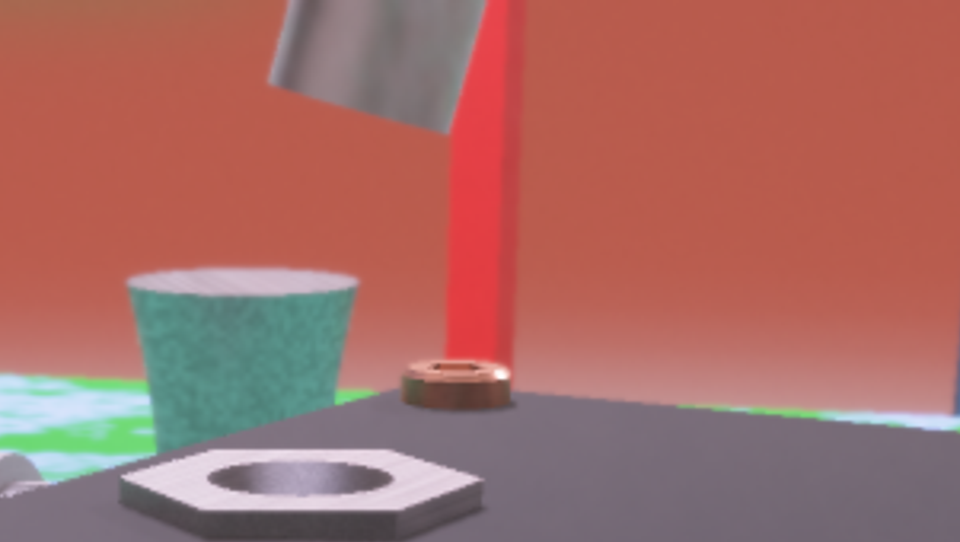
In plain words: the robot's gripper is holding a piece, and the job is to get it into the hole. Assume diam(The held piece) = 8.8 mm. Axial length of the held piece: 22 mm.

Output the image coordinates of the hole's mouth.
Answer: (300, 477)
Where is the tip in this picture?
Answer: (358, 108)
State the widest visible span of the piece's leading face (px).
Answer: 187
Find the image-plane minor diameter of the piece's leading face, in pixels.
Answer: 5
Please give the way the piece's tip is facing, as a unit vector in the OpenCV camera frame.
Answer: [-0.26, 0.92, 0.30]
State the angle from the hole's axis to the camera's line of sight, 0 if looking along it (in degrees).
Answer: 79
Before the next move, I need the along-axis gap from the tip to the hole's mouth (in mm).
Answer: 17.7
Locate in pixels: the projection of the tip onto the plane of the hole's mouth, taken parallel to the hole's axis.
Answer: (353, 479)
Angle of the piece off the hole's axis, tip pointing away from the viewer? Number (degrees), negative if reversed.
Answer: -1
